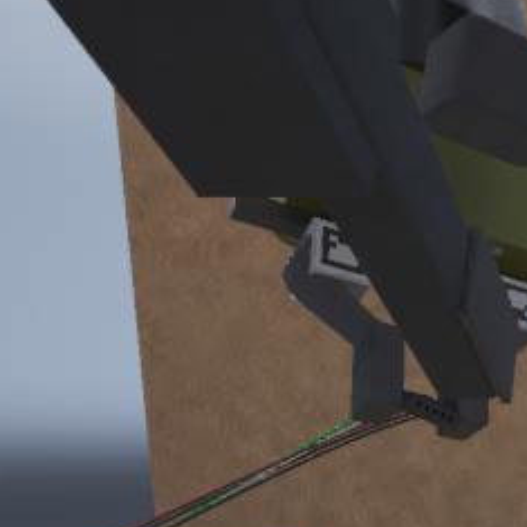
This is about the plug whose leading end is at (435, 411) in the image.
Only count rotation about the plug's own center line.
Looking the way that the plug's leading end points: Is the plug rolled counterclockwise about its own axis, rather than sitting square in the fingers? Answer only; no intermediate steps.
yes
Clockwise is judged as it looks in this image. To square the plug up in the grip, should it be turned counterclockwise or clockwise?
counterclockwise
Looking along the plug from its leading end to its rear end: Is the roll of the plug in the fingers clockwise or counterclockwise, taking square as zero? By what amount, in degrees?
14.9 degrees clockwise
